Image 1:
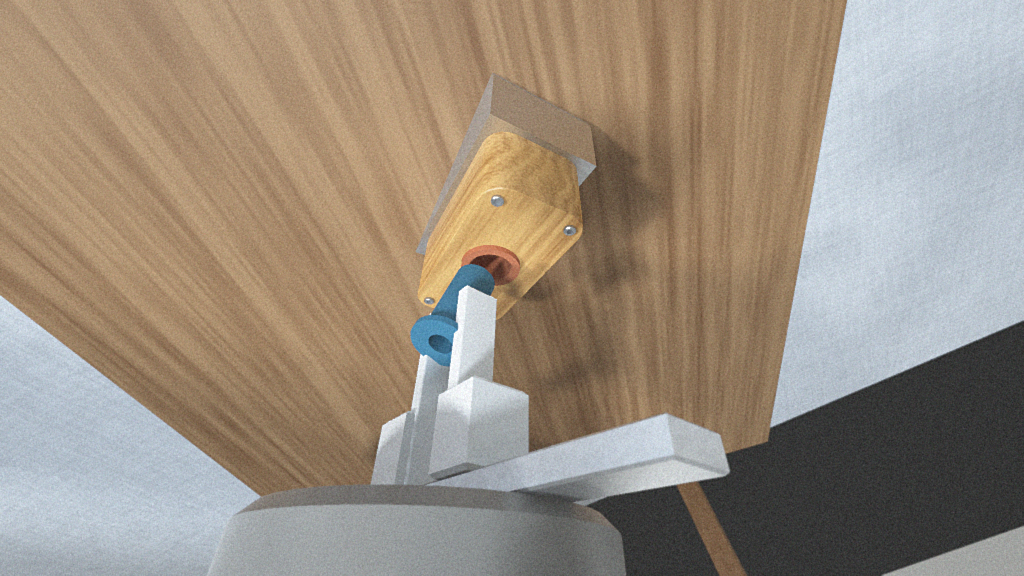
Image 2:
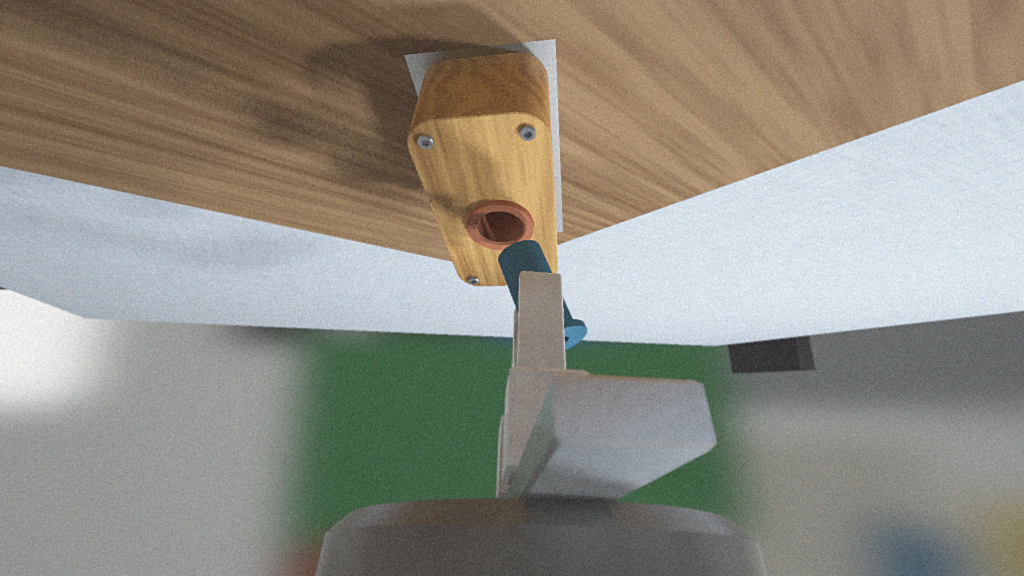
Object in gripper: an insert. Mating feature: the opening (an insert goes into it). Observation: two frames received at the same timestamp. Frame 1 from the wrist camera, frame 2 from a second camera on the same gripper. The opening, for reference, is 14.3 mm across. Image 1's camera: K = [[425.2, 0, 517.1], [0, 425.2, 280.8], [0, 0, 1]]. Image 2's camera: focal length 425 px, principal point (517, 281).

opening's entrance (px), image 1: (490, 268)
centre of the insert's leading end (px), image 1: (475, 280)
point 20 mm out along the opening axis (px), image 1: (487, 317)
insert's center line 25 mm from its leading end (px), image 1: (447, 332)
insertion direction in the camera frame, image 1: [0.02, -0.80, 0.59]
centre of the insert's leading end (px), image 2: (519, 254)
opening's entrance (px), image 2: (500, 229)
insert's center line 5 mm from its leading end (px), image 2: (524, 267)
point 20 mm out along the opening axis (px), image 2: (496, 282)
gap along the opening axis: 8.7 mm
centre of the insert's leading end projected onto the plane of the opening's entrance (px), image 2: (519, 232)
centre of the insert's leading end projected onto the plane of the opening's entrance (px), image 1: (477, 260)

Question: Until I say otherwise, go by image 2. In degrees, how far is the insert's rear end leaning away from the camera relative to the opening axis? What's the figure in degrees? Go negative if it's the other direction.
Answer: +4

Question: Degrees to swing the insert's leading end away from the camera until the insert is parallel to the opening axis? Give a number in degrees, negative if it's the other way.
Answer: +4

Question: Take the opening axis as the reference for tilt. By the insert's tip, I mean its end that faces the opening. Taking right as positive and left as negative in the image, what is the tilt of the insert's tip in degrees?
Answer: -20°

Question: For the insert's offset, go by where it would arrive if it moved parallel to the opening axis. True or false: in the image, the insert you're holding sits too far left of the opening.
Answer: False

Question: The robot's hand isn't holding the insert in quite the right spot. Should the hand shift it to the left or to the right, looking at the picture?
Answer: It should shift it to the left.

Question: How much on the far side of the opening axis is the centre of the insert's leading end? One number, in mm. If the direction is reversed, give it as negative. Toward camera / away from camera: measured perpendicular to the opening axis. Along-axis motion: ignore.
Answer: +1.0

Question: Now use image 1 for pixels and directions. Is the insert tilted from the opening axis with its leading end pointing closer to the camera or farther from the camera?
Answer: farther

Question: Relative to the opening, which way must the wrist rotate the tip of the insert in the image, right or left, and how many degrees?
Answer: Left, 15 degrees

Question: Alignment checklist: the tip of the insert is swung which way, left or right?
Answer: right
